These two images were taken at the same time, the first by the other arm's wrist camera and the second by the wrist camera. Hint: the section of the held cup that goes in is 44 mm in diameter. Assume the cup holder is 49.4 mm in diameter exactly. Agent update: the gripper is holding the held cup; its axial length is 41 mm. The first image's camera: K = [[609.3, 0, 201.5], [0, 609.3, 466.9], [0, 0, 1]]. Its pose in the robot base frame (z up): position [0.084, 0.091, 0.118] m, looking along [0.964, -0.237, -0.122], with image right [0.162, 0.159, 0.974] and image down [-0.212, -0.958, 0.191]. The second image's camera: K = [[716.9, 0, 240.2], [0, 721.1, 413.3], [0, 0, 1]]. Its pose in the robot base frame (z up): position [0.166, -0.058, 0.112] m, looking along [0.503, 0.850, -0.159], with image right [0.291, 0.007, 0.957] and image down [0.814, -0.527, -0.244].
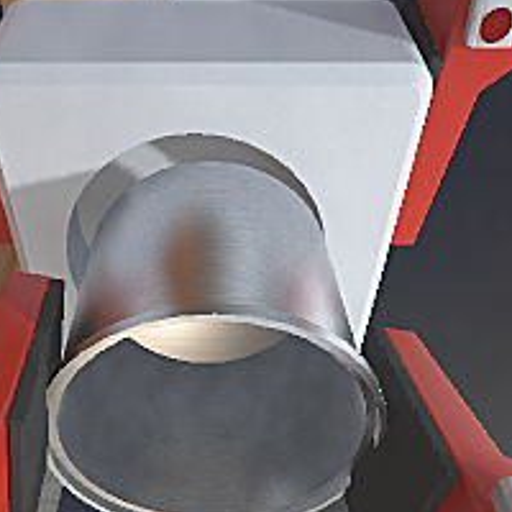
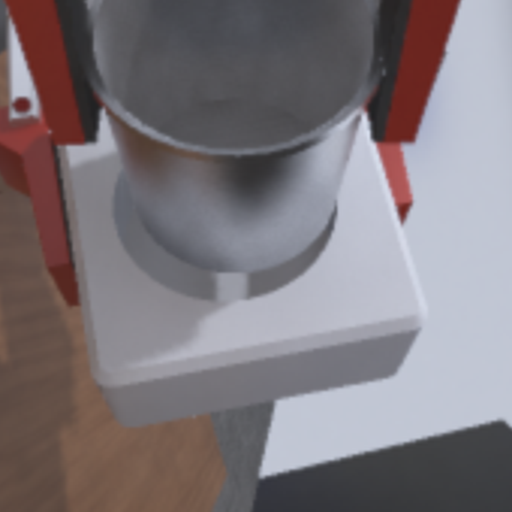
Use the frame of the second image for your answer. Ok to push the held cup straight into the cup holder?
Not yet. Move the held cup 2.2 mm left. Then slide it straight in.
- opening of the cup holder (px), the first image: (195, 265)
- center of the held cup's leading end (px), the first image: (208, 277)
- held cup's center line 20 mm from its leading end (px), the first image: (209, 352)
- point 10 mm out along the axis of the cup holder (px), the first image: (195, 298)
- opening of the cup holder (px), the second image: (225, 200)
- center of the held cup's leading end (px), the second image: (234, 181)
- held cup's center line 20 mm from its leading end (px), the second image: (234, 114)
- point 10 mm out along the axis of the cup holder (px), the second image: (224, 171)
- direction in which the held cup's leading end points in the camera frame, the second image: [0.00, 0.32, 0.95]
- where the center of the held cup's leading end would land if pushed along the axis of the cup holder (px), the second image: (234, 195)
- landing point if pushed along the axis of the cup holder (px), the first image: (208, 261)
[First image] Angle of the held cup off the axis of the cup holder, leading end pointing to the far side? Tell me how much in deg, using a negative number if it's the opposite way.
-0.1
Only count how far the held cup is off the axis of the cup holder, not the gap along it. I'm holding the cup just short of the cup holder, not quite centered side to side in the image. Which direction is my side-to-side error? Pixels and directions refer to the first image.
Rightward.
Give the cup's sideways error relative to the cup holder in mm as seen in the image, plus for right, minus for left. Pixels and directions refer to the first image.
+2.3 mm
